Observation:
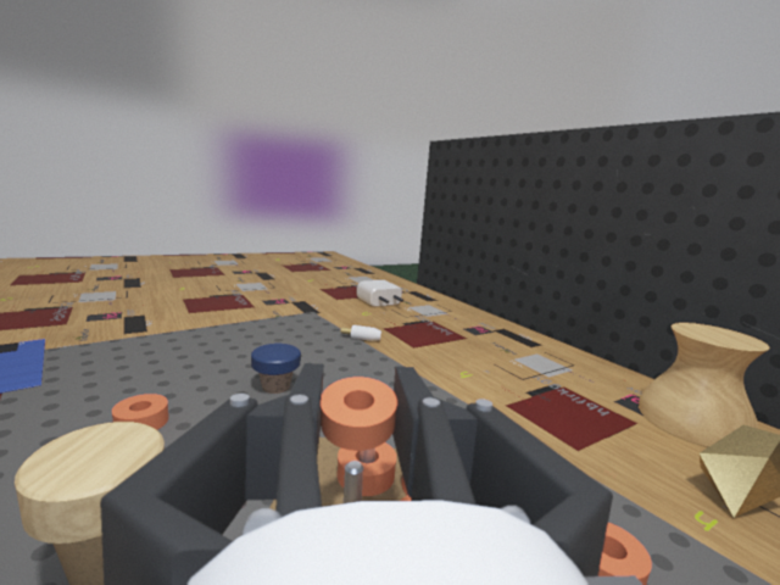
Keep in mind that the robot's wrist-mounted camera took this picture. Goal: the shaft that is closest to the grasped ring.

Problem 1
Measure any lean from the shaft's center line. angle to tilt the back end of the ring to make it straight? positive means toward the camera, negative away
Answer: -9.4°
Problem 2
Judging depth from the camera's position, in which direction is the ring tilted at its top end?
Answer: Toward the camera's position
